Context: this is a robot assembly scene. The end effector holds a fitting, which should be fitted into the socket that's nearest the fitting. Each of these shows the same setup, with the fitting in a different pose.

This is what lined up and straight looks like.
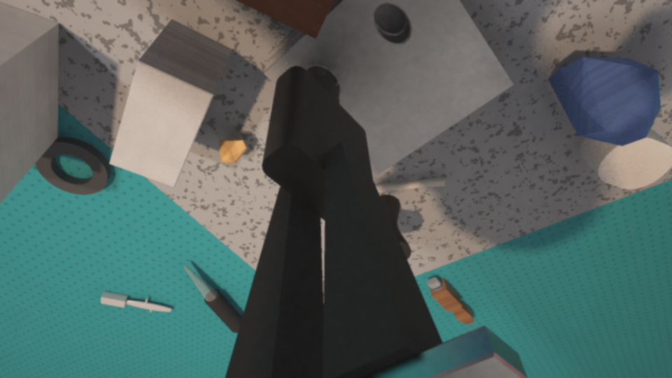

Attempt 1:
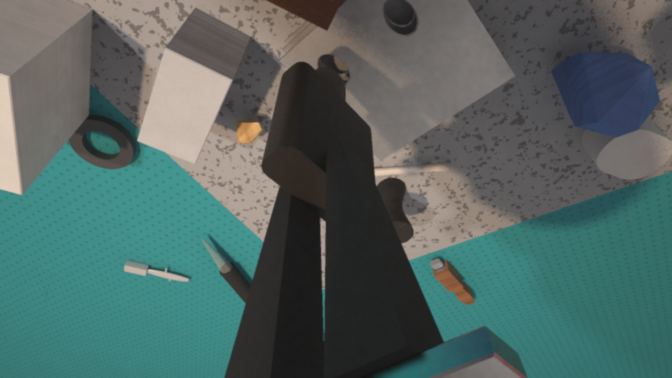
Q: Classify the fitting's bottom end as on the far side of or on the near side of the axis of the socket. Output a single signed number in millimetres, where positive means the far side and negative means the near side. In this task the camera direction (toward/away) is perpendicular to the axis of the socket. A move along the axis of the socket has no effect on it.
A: -6
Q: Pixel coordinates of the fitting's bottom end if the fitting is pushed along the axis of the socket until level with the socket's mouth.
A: (330, 61)

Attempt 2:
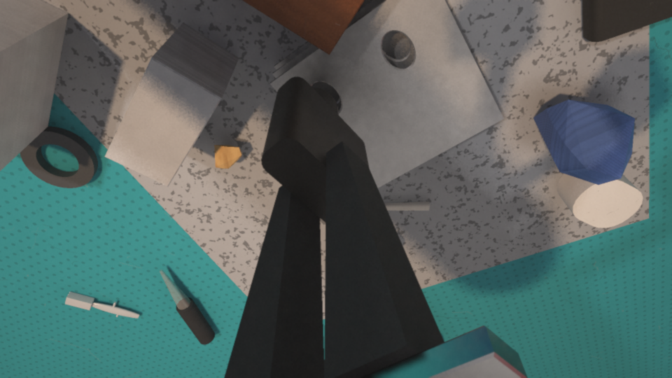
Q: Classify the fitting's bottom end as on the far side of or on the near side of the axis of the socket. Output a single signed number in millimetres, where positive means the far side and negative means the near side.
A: -1
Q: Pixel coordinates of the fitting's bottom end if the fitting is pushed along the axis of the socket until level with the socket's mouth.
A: (322, 97)

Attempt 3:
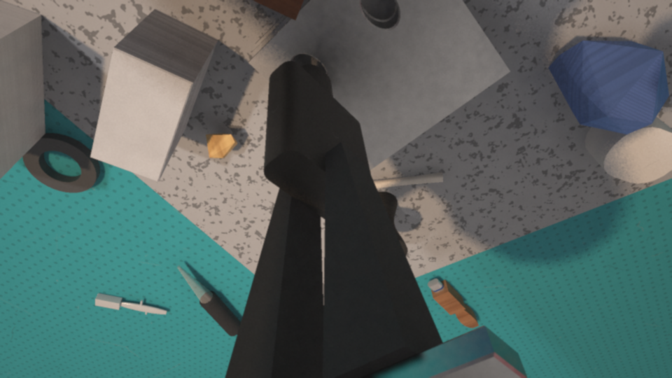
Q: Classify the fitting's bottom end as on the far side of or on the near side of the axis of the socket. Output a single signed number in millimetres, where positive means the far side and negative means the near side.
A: 3
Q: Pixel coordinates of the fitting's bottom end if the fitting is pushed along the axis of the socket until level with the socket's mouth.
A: (315, 77)
